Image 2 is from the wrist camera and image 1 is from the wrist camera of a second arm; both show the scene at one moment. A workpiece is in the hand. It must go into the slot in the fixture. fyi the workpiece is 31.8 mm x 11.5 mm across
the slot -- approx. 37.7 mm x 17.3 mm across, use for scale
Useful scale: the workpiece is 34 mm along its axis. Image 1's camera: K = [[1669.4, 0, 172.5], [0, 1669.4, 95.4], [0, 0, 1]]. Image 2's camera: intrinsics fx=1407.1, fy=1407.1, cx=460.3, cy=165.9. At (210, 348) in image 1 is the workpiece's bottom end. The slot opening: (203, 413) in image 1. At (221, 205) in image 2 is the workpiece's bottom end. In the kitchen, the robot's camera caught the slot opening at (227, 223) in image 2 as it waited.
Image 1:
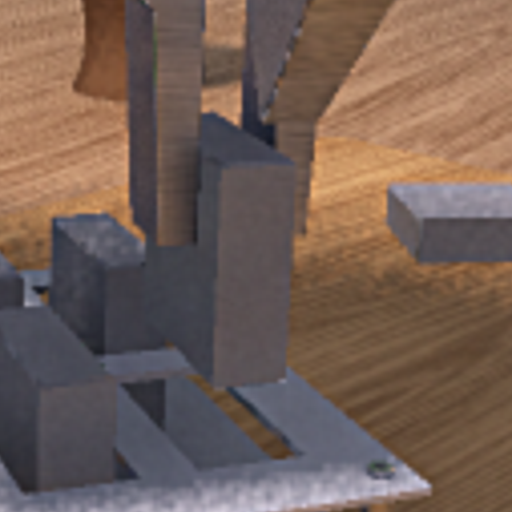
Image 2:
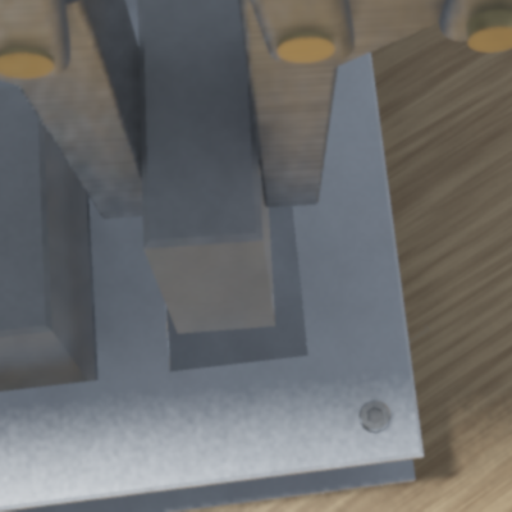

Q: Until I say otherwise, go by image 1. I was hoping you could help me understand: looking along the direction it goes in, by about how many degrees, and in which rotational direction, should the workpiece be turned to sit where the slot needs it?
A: 2° counterclockwise
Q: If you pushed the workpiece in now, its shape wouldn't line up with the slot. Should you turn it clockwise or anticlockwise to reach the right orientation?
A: Turn it anticlockwise.
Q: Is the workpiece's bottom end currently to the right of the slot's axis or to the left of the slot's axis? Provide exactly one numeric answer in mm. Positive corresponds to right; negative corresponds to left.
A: 0.6
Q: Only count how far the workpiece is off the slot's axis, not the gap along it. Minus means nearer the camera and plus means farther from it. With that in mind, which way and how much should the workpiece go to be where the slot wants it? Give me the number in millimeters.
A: +1.5 mm
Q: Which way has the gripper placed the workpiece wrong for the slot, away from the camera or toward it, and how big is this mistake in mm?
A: Toward the camera, 1.5 mm.
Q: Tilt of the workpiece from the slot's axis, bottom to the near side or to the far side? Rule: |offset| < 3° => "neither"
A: neither
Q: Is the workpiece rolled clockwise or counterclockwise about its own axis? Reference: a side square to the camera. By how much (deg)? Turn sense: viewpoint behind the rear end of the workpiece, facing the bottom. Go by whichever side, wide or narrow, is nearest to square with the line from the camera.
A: Counterclockwise, 21°
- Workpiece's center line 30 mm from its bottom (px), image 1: (218, 159)
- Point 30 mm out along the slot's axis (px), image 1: (211, 229)
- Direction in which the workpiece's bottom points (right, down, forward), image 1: [-0.03, 0.98, 0.21]
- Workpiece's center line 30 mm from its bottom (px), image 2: (200, 107)
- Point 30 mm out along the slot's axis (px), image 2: (208, 135)
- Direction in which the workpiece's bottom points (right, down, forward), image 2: [-0.09, 0.36, 0.93]
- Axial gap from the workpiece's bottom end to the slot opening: 11.3 mm
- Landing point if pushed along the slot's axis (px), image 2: (227, 234)
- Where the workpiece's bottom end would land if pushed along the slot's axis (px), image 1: (207, 417)
